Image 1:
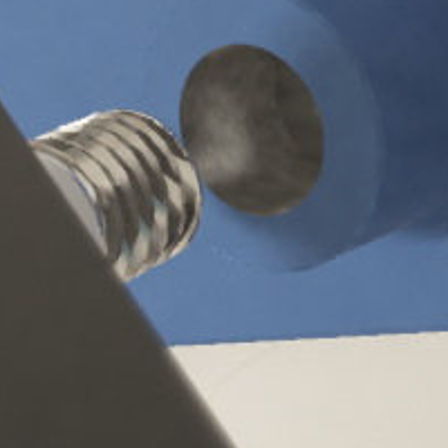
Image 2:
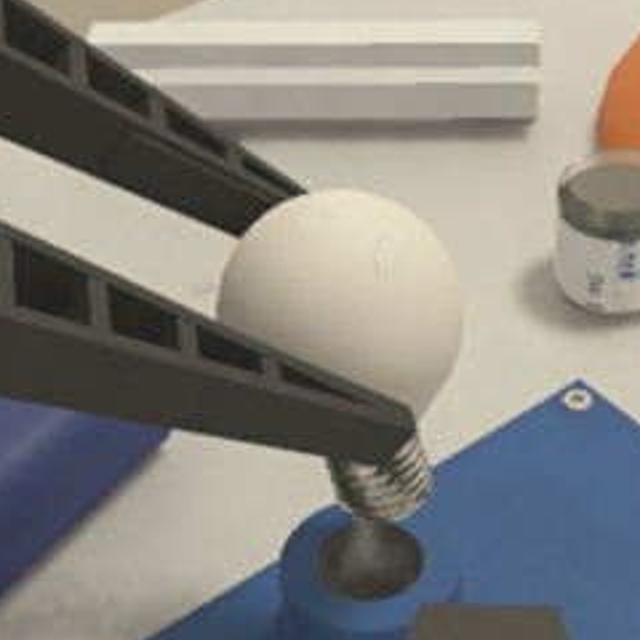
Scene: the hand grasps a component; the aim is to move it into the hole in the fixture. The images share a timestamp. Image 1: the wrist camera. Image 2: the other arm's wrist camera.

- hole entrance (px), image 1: (247, 130)
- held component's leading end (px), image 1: (138, 182)
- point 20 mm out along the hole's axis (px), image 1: (84, 188)
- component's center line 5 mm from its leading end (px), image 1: (102, 199)
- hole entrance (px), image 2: (369, 560)
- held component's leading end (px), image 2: (384, 490)
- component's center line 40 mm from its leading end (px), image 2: (328, 268)
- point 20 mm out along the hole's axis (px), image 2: (360, 459)
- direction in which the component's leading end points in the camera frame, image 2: [0.14, 0.62, 0.77]
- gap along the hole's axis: 10.0 mm
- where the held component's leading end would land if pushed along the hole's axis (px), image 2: (388, 539)
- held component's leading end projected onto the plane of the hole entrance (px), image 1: (214, 155)

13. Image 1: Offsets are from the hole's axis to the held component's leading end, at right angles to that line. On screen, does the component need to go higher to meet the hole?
Yes

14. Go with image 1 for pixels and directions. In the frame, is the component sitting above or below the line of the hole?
Below

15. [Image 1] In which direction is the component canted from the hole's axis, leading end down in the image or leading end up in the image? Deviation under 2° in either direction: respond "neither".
up

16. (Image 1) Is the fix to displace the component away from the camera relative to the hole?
No

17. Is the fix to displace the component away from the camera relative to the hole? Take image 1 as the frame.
No

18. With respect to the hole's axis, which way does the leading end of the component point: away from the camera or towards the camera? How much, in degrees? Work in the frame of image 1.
away, 6°
